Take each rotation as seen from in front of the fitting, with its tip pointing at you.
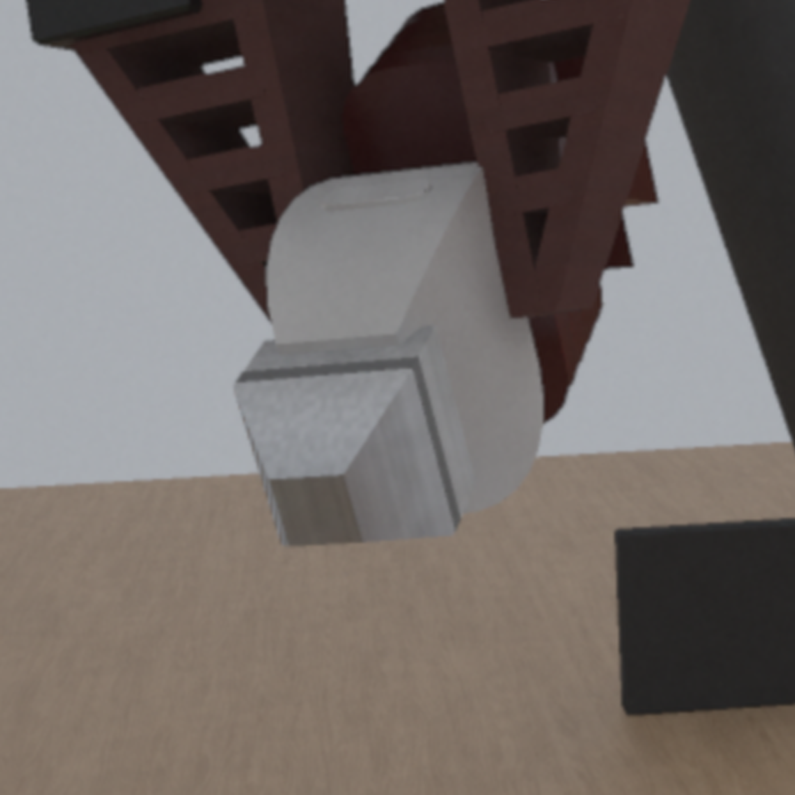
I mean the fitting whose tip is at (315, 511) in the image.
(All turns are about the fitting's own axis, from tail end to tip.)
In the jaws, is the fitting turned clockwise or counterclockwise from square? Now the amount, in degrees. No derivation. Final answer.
5° clockwise
